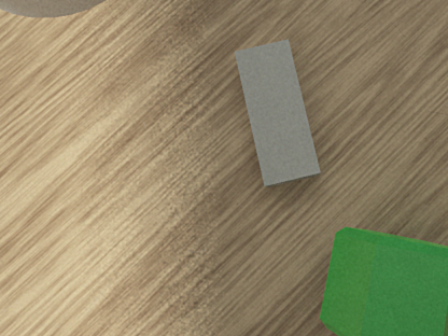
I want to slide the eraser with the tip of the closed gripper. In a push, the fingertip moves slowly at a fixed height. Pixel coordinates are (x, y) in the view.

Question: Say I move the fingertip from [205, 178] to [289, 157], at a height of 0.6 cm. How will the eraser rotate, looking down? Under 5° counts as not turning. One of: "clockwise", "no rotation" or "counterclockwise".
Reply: counterclockwise

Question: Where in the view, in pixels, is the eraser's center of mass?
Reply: [278, 114]
